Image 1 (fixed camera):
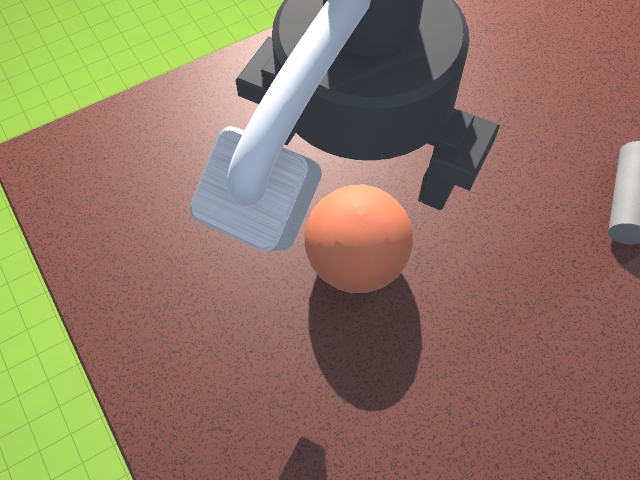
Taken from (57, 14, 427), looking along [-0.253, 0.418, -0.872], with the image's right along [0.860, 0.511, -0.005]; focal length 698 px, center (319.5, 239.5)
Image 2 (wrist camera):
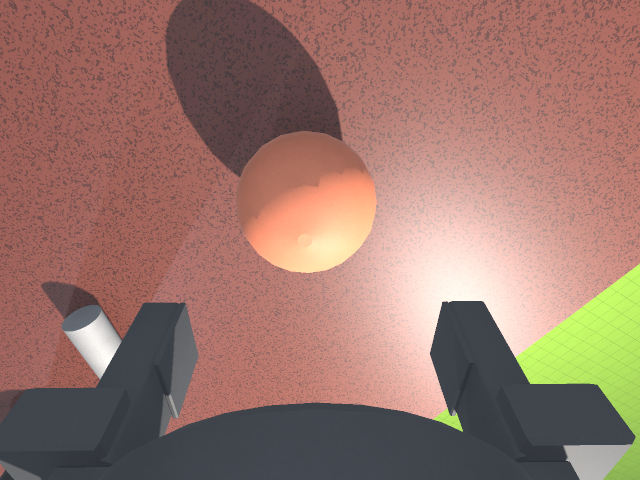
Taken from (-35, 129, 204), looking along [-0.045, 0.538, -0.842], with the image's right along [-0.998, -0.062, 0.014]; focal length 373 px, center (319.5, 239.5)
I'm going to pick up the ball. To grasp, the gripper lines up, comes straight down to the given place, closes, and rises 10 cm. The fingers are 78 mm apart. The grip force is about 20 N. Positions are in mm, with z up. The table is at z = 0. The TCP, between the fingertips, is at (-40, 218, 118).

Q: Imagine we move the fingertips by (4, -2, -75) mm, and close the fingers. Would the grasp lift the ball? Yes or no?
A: Yes

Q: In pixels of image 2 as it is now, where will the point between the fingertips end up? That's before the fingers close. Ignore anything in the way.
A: (307, 212)

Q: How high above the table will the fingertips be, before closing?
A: 43 mm

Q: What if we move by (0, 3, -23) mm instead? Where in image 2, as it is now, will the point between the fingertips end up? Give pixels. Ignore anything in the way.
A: (314, 289)
